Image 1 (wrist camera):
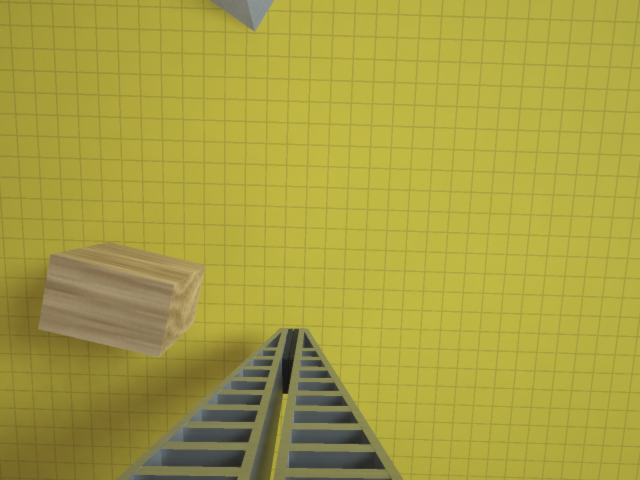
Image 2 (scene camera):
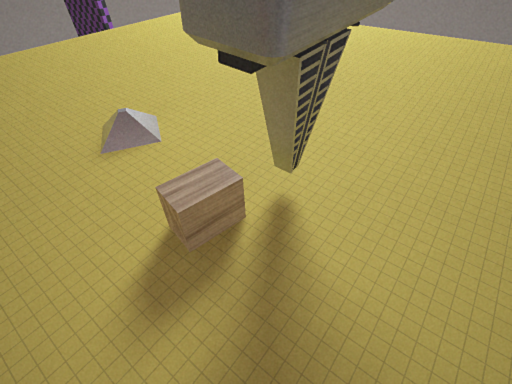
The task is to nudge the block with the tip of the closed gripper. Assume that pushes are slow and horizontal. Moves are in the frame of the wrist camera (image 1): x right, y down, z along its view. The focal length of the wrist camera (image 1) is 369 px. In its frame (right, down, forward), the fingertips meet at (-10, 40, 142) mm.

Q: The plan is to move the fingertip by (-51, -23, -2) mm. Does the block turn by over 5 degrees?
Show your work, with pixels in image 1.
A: The push goes from (293, 343) to (159, 285).
In image 1, it goes mostly left.
The center of mass is at (131, 293).
The push's line passes above the center of mass.
Pushing left, above the center of mass, turns it counterclockwise.
Answer: Yes
